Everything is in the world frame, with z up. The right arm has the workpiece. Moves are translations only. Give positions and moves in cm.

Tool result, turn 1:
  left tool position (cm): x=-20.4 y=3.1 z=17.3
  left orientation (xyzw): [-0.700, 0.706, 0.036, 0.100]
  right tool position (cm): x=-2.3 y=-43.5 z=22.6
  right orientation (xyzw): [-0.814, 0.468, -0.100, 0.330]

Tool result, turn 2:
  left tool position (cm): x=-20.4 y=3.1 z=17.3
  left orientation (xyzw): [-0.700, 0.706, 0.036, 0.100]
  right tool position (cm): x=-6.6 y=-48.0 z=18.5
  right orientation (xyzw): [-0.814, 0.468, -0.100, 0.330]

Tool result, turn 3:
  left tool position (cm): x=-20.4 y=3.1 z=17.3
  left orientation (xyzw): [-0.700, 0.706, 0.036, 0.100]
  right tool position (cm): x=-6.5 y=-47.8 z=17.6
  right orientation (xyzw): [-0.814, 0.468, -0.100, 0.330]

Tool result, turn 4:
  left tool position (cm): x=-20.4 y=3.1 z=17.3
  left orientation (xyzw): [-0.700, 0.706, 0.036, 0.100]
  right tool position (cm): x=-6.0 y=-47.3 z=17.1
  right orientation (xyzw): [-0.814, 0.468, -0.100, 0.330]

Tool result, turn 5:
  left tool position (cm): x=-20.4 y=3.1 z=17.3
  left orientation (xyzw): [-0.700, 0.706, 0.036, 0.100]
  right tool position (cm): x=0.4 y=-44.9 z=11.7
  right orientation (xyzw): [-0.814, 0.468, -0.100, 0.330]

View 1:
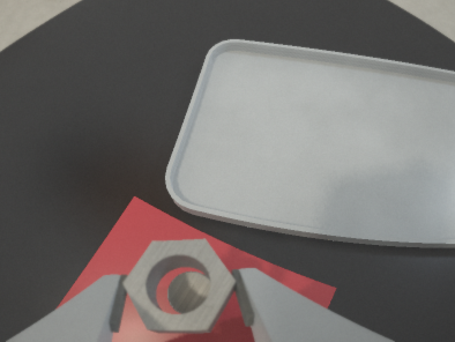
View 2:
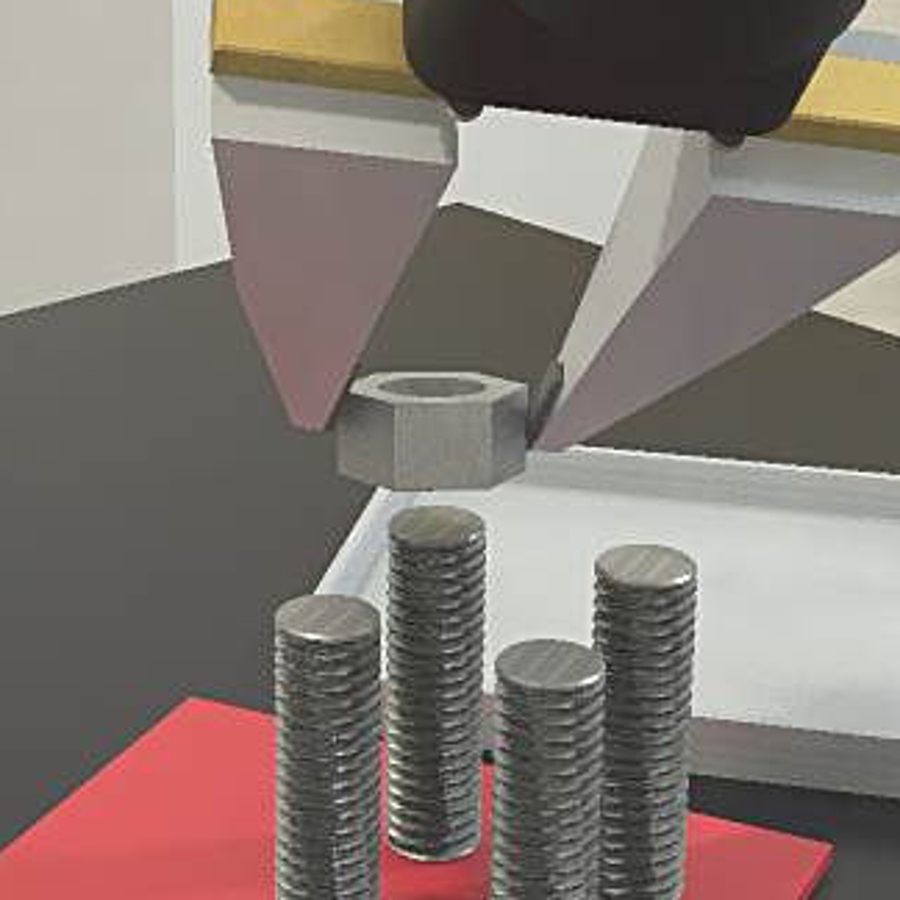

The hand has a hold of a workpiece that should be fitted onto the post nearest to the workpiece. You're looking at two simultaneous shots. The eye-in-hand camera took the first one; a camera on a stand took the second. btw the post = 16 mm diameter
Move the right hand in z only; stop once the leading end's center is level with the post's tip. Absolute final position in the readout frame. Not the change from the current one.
x=0.4 y=-44.9 z=10.9
